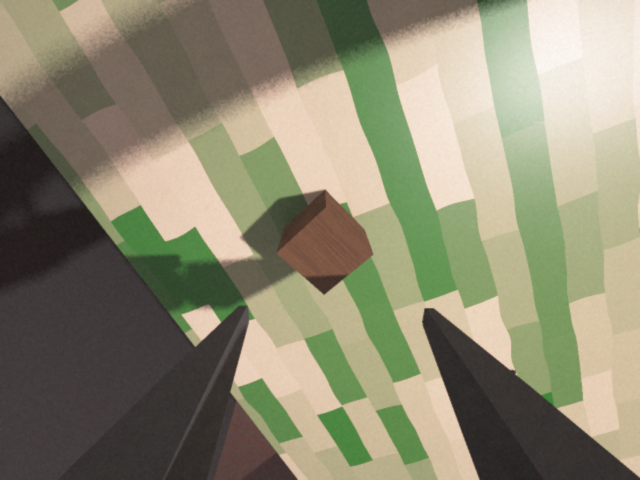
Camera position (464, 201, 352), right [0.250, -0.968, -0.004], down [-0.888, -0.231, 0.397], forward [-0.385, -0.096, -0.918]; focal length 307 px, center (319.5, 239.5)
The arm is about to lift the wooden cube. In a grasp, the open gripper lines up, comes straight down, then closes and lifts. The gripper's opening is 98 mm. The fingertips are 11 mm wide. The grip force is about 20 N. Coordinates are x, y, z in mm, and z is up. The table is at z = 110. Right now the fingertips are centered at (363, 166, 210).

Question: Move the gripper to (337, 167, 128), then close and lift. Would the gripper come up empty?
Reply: Yes.

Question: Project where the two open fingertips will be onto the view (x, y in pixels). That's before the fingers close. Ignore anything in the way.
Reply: (263, 277) and (380, 278)

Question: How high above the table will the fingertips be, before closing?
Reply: 18 mm
